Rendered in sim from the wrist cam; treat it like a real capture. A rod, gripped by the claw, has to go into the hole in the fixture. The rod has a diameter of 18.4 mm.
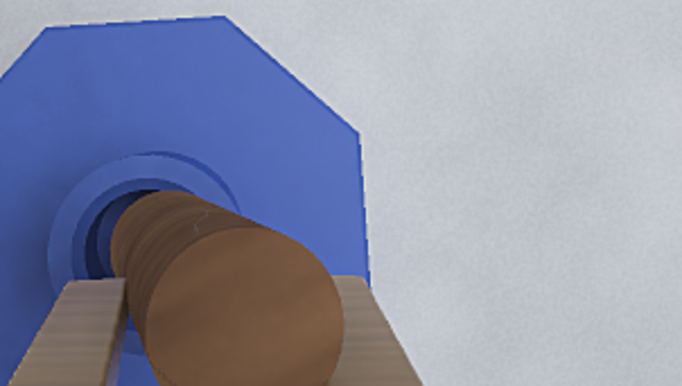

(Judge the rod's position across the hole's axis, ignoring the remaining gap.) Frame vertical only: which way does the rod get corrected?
Toward the bottom

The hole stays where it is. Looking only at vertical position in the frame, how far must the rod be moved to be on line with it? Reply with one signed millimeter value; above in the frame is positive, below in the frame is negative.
-1.3 mm

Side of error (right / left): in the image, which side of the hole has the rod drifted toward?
Right

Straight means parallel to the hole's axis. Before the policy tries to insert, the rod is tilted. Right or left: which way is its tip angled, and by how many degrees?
Left, 9 degrees

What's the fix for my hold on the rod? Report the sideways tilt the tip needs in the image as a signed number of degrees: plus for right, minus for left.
9°
